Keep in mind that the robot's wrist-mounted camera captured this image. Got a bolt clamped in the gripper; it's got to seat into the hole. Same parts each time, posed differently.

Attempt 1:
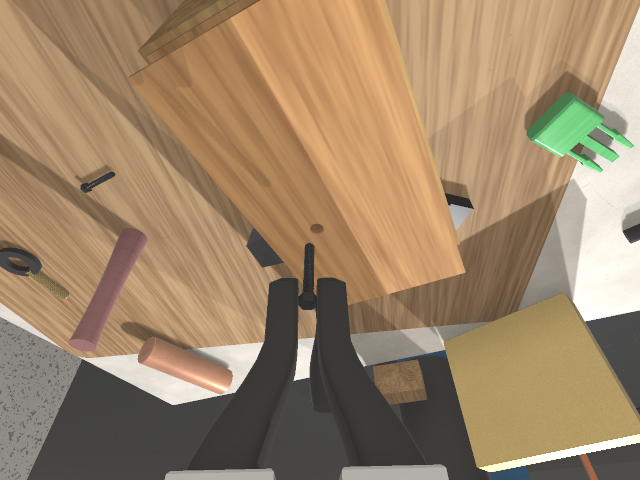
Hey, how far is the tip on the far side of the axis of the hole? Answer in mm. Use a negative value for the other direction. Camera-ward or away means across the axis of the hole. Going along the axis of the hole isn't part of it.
-1
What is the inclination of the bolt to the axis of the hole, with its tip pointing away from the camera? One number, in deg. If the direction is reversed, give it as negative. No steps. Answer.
1.5
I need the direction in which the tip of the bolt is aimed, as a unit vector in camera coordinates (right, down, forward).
[0.00, -0.69, 0.72]

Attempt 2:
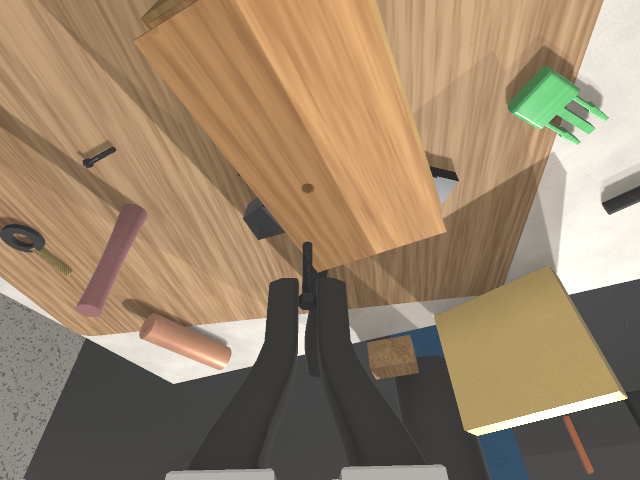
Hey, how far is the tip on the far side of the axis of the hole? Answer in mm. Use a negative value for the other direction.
0
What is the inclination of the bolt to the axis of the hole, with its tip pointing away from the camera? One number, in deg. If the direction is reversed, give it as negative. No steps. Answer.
0.0
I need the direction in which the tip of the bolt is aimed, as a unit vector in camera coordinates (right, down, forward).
[-0.03, -0.73, 0.68]

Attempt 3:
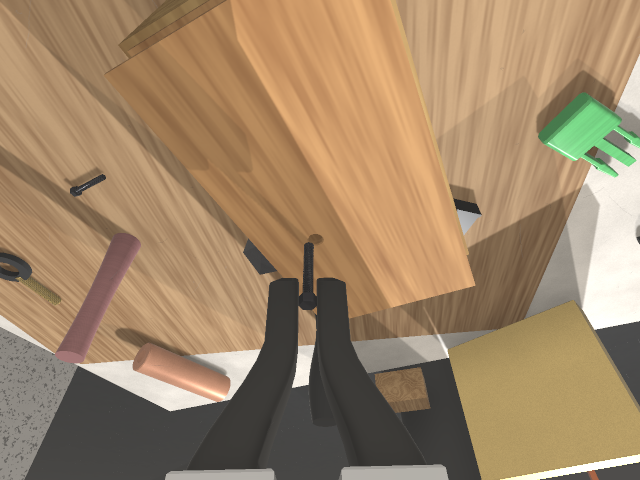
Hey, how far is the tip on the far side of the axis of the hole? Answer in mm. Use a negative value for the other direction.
2
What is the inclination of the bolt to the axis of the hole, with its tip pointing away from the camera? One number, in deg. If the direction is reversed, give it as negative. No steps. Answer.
0.0
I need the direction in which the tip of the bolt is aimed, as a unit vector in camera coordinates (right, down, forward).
[-0.01, -0.71, 0.70]

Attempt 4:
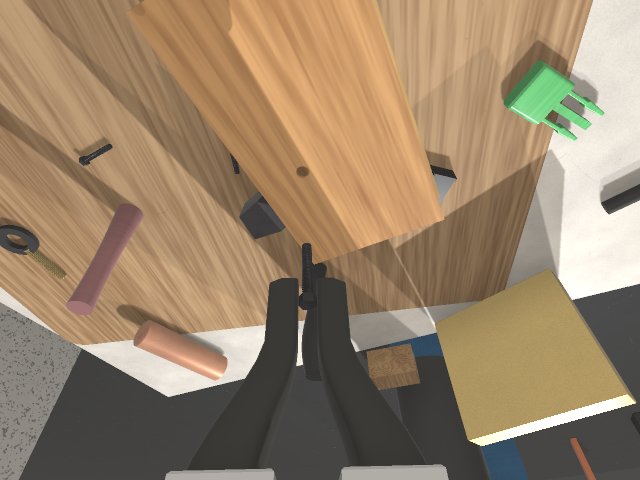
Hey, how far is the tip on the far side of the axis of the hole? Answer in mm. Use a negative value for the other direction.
7
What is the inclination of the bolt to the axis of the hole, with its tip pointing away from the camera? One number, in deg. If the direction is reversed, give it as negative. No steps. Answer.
-0.7
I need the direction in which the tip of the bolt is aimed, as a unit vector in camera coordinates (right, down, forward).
[-0.04, -0.70, 0.71]

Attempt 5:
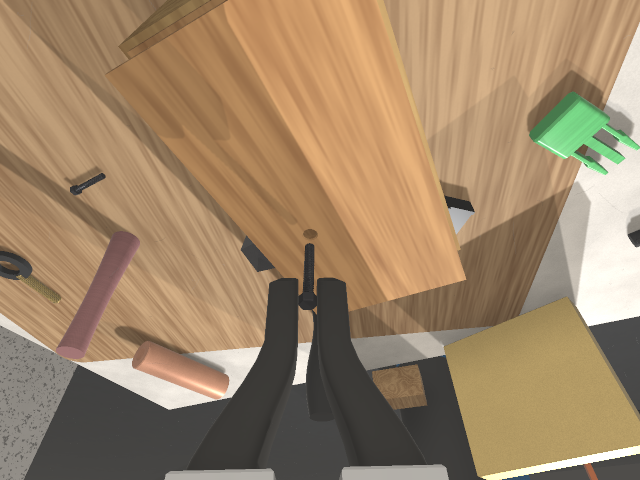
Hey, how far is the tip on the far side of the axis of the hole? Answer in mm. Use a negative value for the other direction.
1
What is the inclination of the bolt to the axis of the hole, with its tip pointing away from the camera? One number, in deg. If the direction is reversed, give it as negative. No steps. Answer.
1.6
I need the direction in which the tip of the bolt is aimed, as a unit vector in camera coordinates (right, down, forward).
[0.00, -0.69, 0.72]

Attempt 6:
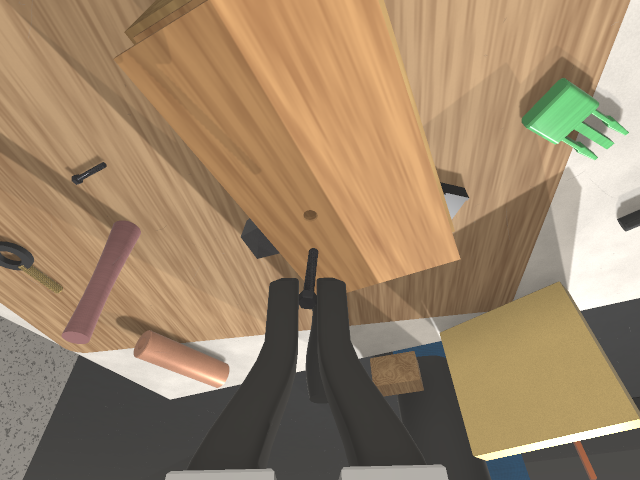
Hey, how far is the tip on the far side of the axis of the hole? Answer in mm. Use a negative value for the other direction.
4
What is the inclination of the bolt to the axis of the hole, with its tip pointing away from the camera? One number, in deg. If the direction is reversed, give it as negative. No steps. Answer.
9.9
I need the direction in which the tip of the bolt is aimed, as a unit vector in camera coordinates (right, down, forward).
[0.06, -0.59, 0.80]

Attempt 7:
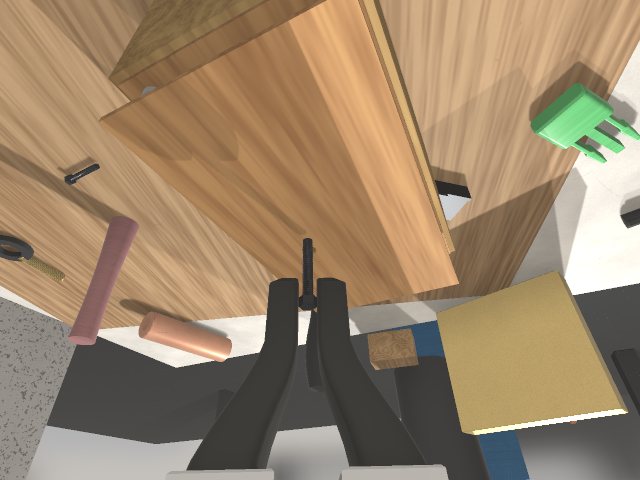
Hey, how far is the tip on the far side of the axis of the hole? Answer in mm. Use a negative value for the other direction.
-7
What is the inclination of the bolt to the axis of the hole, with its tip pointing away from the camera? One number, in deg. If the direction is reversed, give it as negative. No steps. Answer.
0.0
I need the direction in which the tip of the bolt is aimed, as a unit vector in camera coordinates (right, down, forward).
[-0.02, -0.80, 0.60]
